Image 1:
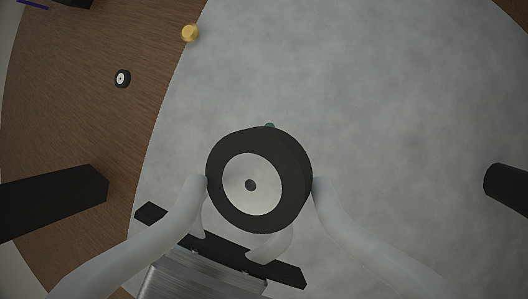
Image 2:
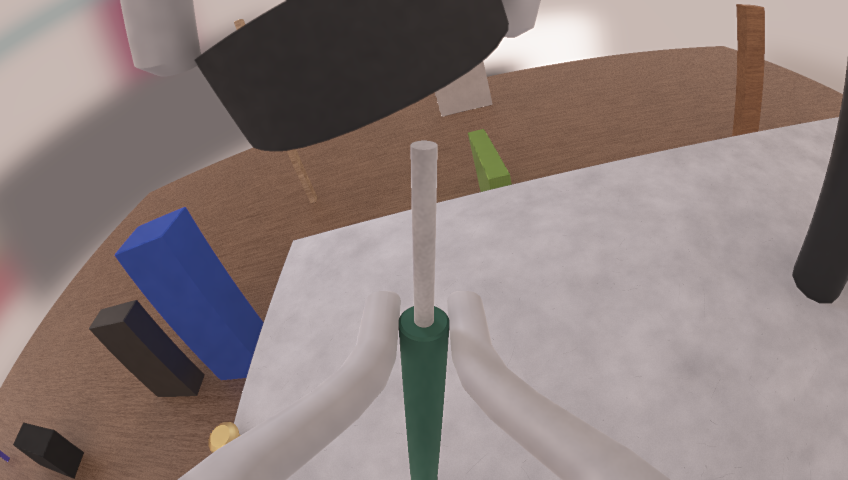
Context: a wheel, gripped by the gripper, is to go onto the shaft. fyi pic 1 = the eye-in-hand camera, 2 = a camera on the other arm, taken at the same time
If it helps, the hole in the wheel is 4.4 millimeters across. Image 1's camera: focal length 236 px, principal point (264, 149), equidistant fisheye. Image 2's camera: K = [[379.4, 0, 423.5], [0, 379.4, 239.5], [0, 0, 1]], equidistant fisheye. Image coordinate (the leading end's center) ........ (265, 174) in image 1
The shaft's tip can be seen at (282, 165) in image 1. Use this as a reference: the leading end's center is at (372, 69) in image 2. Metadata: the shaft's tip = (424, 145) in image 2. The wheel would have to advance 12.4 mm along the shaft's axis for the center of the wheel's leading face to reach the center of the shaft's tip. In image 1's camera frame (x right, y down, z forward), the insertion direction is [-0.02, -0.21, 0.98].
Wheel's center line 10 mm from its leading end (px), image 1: (254, 182)
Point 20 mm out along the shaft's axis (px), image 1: (287, 181)
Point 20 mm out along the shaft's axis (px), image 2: (424, 12)
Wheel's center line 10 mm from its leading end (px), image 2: (340, 4)
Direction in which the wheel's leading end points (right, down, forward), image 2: [0.36, 0.66, 0.66]
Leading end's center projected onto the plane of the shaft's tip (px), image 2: (376, 153)
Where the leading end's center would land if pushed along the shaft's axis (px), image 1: (264, 165)
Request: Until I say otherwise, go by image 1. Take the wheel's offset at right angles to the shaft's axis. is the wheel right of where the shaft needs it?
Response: no
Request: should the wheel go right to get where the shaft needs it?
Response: yes
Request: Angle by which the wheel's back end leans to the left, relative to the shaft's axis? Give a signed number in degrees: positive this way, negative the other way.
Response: 22.5
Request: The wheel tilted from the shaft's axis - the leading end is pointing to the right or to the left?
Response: Right
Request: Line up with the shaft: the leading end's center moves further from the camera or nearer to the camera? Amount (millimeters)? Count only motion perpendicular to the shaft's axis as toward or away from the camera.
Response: Further, 1.7 mm
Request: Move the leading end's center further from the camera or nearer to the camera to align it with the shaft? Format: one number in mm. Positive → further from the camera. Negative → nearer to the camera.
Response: 1.7
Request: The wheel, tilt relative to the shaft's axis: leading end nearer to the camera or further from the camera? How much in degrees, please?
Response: Further, 6.0°
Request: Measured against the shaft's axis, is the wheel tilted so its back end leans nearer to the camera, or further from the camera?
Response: Nearer
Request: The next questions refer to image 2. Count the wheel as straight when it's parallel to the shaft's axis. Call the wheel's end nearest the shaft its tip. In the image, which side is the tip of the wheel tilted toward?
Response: Right
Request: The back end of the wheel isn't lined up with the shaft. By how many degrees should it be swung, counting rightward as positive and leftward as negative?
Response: +21.5°
